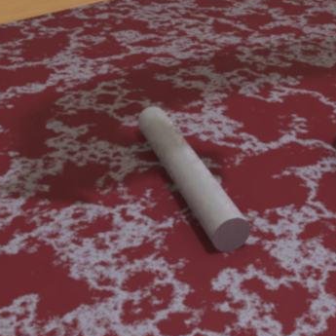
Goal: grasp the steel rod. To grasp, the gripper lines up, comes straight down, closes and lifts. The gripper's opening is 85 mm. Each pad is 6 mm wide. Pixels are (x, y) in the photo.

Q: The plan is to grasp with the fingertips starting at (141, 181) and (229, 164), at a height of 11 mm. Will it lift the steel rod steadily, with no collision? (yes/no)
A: yes
